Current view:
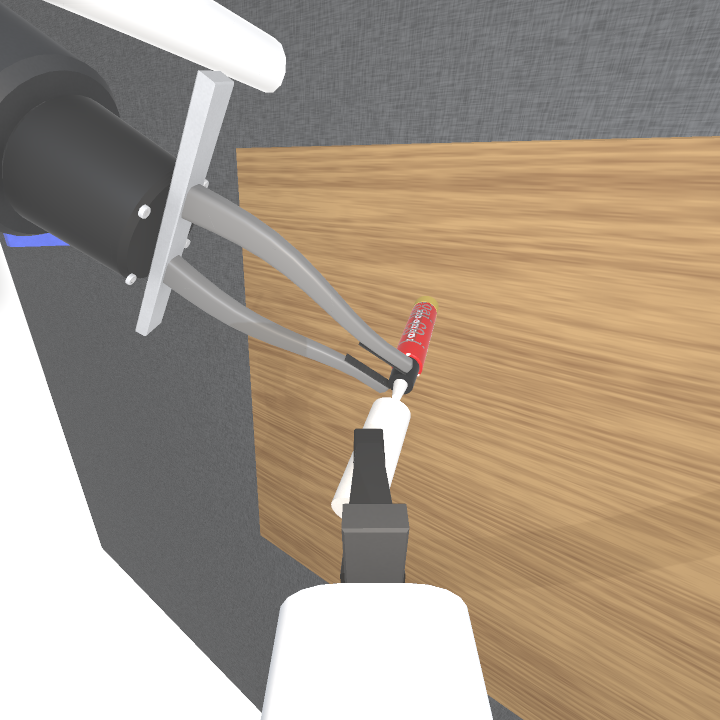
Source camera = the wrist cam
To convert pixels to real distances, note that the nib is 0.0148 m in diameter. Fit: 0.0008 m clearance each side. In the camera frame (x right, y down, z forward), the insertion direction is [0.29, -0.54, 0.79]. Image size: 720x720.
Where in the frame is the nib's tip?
[396, 397]
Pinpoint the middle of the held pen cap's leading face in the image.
[391, 411]
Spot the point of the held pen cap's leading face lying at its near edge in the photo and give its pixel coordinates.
[395, 398]
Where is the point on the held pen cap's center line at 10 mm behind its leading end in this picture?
[385, 427]
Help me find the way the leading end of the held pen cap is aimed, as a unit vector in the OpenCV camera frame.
[0.32, -0.60, 0.73]
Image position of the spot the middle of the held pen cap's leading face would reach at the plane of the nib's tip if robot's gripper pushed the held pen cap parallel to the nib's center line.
[396, 395]
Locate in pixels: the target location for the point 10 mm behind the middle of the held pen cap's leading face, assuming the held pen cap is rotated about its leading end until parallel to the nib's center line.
[386, 426]
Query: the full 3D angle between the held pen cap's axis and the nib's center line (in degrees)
5
